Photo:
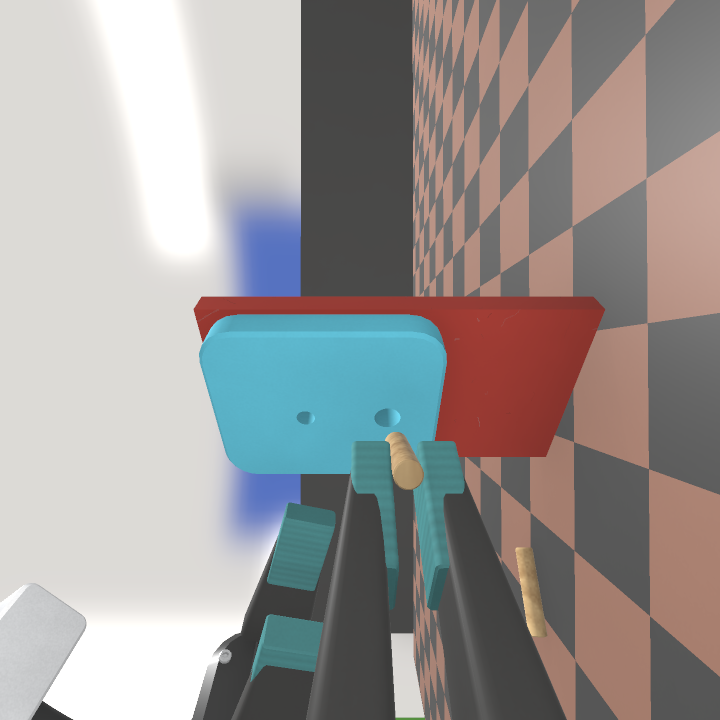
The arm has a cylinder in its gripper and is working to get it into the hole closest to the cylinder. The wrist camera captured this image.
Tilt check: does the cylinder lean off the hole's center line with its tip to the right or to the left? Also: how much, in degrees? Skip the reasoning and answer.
4 degrees left
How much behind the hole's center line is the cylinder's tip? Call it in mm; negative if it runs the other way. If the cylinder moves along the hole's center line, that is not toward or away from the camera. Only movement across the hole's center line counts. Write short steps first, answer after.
Tip at (396, 443), hole at (387, 418)
Gap along the axis ≈ 12.8 mm
Pushed straight in, it lands at (393, 413)
Its miss has a component of 4.2 px toward the viewer
Scale that way ≈ 2.19 px/mm
Offset = 4.2 / 2.19 = 1.9 mm
Answer: -1.9
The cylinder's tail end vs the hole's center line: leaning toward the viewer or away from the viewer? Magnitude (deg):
35 degrees toward
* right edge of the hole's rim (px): (400, 417)
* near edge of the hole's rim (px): (386, 408)
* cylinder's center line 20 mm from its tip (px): (403, 461)
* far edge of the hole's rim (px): (388, 427)
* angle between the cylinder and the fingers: 35 degrees
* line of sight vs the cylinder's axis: 14 degrees
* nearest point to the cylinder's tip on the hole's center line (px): (389, 447)
